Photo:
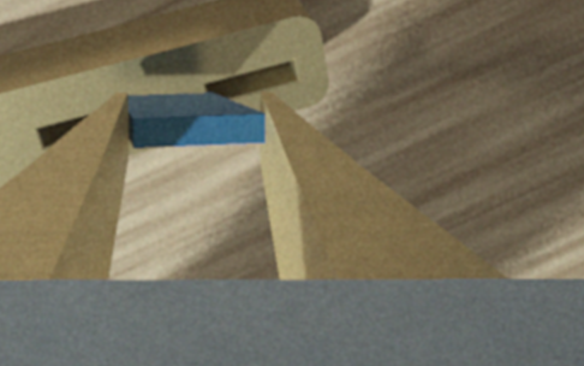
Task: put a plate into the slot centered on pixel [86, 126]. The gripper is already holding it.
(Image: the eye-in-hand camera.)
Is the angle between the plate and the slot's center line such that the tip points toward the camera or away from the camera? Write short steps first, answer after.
Tip at (164, 104)
50 mm back along its center line: (188, 121)
If it were straight, that would be at (184, 207)
The difference has a component of 74.8 px toward the camera
At about 3.72 px/mm, that's 74.8 / 3.72 = 20.1 mm
Its tail end leans asin(20.1 / 50) = 24° that way, so its tip points away from the camera
=> Away
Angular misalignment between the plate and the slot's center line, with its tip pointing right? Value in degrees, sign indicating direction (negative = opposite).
-3
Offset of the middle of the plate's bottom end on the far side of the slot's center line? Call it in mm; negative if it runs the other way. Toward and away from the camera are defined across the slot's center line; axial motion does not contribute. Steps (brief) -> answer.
Tip at (164, 104), slot at (86, 126)
Gap along the axis ≈ 10.6 mm
Pushed straight in, it lands at (161, 87)
Its miss has a component of 30.9 px toward the camera
Scale that way ≈ 2.87 px/mm
Offset = 30.9 / 2.87 = 10.8 mm
=> -10.8
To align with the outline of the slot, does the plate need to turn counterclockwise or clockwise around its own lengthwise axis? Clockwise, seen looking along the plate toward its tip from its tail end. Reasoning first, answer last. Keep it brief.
Across its tip, its midline runs from (164, 93) to (164, 115)
Matched to the slot, that would run from (161, 94) to (167, 114)
So it's rolled about 15° clockwise
=> Counterclockwise
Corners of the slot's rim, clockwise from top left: (37, 129), (128, 104), (134, 124), (43, 148)
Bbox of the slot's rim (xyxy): [37, 104, 134, 148]
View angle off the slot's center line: 30 degrees
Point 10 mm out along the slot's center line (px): (85, 144)
